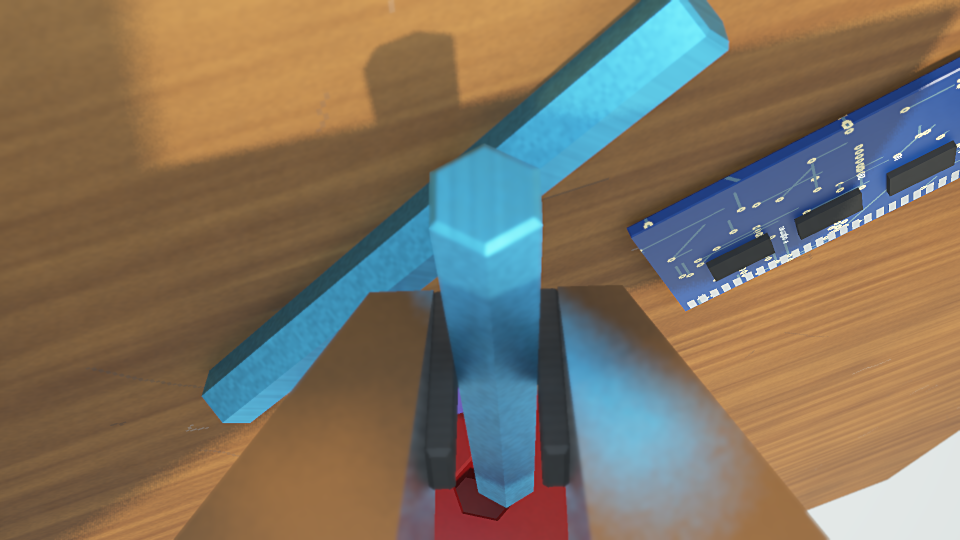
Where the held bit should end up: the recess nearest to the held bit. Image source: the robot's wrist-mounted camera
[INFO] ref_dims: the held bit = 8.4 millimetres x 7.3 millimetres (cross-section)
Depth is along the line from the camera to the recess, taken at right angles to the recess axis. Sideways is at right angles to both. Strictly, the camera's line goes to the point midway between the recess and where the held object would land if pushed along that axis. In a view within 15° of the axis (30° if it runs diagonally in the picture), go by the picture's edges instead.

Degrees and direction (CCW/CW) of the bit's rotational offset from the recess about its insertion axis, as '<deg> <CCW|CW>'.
19 CW
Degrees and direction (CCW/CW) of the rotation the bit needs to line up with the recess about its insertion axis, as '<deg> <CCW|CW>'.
19 CCW
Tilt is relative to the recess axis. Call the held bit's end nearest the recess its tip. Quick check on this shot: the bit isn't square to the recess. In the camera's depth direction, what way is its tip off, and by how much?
Away from the camera, 7°
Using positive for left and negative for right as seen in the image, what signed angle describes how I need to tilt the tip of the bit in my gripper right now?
7°
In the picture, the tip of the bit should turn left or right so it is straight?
left
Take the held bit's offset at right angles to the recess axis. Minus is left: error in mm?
2 mm
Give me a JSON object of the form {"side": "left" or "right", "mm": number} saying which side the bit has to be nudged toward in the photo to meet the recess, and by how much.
{"side": "left", "mm": 2}
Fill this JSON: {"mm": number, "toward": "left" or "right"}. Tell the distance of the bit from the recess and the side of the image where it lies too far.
{"mm": 2, "toward": "right"}
